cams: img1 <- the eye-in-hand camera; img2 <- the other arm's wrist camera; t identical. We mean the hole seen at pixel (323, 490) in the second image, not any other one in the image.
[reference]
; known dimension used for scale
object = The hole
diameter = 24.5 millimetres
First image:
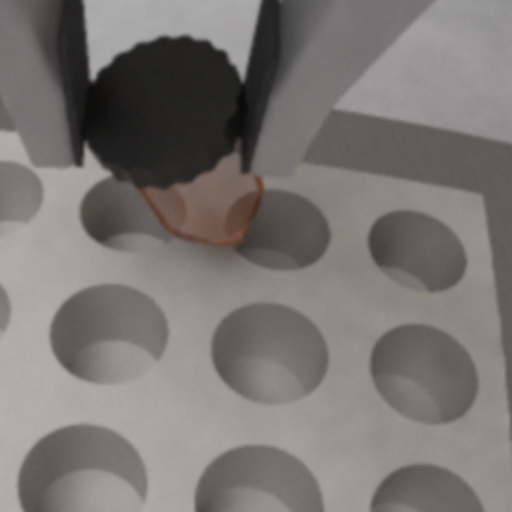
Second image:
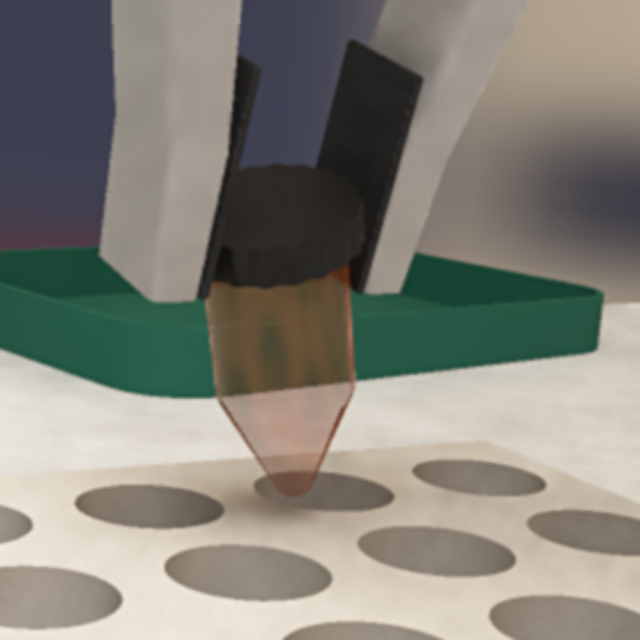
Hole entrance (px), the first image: (277, 228)
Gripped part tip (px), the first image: (231, 236)
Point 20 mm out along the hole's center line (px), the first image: (292, 167)
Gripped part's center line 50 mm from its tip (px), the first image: (161, 107)
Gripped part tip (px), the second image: (294, 486)
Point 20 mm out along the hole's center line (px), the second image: (333, 378)
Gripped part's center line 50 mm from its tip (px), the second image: (270, 219)
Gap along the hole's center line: 3.5 mm
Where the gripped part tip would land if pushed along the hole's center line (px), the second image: (292, 507)
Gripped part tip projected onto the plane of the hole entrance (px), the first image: (229, 246)
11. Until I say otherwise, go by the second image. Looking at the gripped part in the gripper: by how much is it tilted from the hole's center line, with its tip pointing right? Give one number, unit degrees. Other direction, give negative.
7
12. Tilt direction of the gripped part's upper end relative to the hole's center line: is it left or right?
Left
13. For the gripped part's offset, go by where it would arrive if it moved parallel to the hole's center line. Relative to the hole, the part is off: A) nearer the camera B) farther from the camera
A
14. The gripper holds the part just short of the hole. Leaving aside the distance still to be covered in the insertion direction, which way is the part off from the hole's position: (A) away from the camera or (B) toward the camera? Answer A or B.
B
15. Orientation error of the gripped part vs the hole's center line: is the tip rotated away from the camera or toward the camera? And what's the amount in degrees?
Away, 22 deg
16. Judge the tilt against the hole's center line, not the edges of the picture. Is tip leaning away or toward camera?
away
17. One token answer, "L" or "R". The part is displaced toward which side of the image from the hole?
L
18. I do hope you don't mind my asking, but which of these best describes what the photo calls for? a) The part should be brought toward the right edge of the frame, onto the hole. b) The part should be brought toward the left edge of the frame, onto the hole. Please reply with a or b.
a
